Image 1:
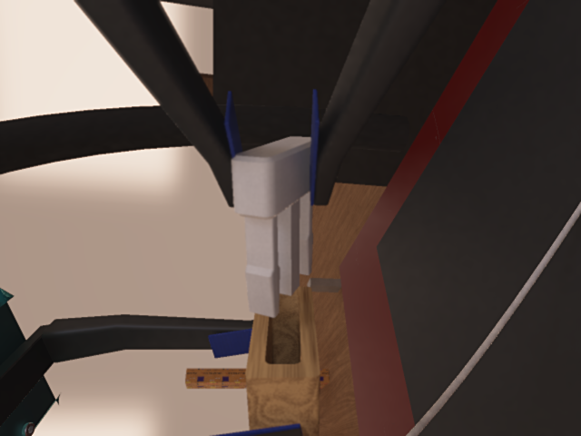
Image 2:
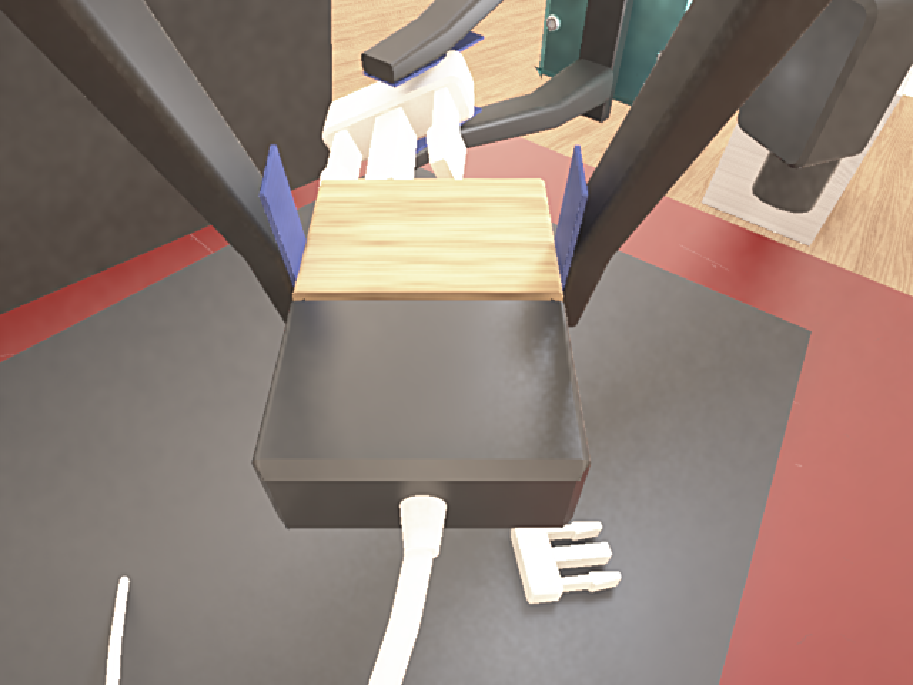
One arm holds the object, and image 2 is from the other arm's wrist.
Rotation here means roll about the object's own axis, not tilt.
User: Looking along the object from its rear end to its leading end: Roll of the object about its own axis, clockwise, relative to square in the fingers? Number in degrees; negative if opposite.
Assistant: 23.2

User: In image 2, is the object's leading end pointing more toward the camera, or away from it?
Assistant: toward
